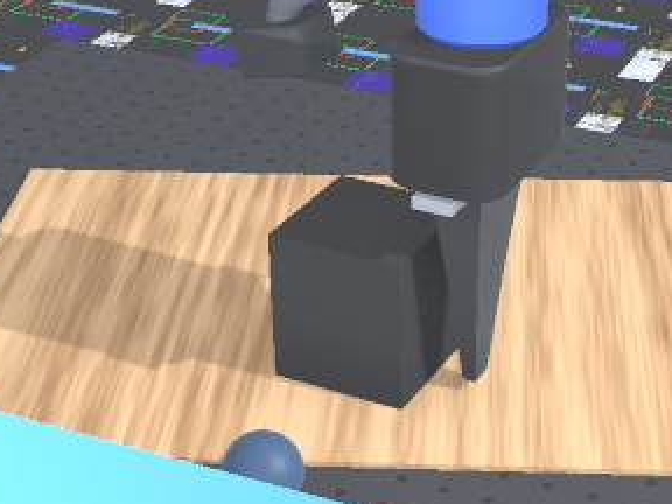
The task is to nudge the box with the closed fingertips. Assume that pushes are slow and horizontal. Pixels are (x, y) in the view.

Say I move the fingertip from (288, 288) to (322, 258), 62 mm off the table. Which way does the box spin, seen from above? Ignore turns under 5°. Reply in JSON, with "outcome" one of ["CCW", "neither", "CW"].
{"outcome": "CW"}
